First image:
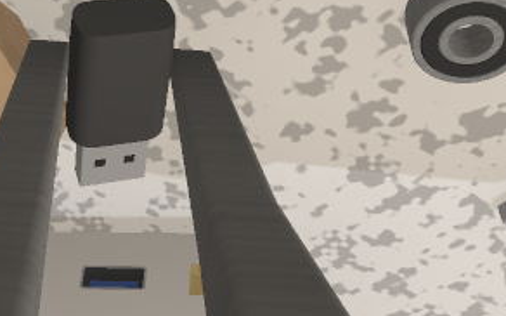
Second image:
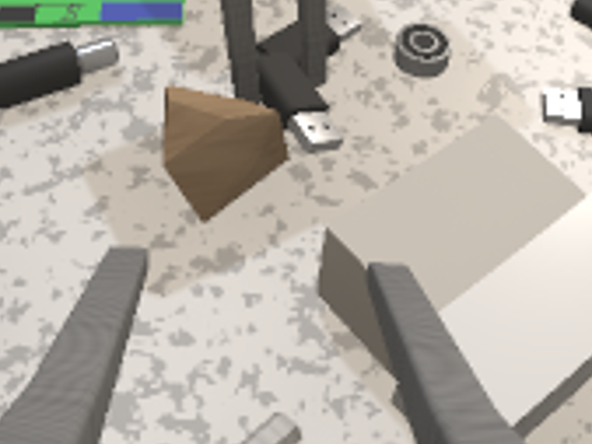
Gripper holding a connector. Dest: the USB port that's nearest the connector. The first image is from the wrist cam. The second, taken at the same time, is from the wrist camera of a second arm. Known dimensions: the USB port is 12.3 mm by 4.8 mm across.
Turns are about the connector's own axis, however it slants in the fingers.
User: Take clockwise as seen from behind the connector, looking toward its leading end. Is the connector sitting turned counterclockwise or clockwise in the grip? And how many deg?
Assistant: 15.5° counterclockwise
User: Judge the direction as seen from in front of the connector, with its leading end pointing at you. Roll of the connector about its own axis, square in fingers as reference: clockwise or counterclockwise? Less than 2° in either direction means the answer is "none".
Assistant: Clockwise
